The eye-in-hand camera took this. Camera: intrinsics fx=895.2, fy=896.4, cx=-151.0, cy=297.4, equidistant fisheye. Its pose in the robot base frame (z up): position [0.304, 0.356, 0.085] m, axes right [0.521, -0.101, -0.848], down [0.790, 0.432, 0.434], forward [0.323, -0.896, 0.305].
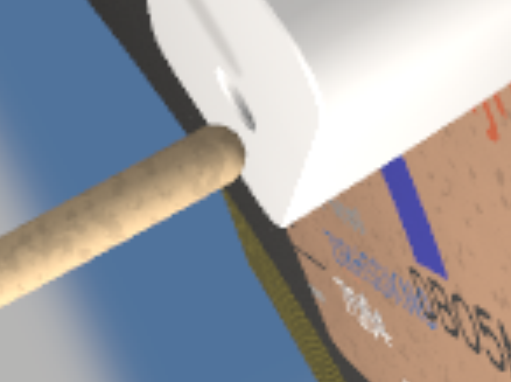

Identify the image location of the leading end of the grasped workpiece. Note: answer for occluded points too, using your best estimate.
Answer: x=240, y=141

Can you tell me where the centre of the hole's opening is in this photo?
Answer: x=235, y=99

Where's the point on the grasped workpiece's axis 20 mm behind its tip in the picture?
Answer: x=114, y=210

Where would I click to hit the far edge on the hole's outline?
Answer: x=231, y=103

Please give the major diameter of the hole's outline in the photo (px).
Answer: 65

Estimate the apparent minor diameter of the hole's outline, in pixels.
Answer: 12

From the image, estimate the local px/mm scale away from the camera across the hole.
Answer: 1.3

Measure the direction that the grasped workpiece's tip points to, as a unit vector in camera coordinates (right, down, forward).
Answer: [0.87, -0.47, -0.16]

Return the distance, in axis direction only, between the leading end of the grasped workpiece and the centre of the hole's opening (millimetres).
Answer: 4.4

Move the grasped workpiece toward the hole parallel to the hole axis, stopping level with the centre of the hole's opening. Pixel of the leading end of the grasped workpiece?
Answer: x=267, y=125

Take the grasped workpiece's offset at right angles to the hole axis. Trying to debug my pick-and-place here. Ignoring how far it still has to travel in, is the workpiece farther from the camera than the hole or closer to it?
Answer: Closer

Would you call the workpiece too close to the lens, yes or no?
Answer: Yes

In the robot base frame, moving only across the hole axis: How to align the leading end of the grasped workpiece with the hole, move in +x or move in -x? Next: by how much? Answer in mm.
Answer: 1.2 mm -x

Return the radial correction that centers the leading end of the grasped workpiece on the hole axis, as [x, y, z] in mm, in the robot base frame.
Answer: [-1.2, -11.3, 0.6]

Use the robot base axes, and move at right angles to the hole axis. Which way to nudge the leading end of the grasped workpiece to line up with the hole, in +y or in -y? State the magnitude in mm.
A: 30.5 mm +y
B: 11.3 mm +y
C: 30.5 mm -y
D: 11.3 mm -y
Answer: D

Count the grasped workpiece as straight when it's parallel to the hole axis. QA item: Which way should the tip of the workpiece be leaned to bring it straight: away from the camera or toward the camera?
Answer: The tip should be leaned 7° toward the camera.

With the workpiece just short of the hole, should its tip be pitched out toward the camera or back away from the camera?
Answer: Out toward the camera

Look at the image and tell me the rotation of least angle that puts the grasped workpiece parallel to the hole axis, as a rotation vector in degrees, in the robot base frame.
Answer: [6, 5, -1]

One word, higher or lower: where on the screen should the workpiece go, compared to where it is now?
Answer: higher

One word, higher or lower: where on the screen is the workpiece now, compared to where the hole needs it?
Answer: lower

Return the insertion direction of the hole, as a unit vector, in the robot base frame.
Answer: [-0.06, -0.04, -1.00]
